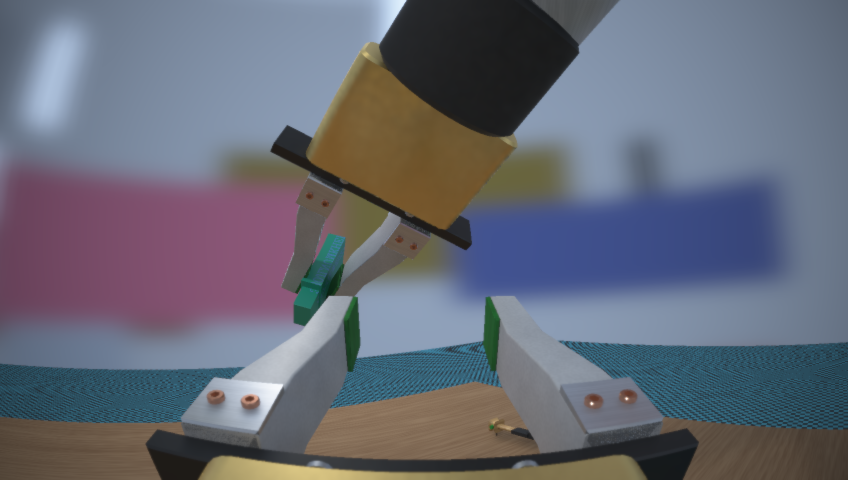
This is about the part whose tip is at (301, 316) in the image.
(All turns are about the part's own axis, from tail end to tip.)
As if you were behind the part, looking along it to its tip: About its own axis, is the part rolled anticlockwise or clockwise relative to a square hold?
clockwise
